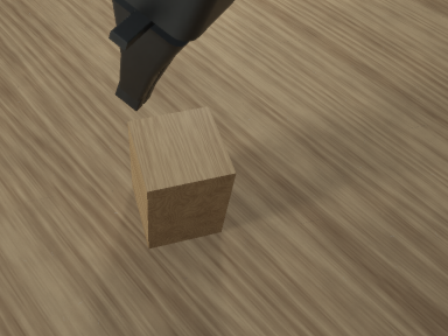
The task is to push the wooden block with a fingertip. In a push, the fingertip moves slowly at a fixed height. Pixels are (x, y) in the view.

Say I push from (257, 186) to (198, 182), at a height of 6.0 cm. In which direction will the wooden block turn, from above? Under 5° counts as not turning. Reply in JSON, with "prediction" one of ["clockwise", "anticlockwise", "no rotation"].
{"prediction": "clockwise"}
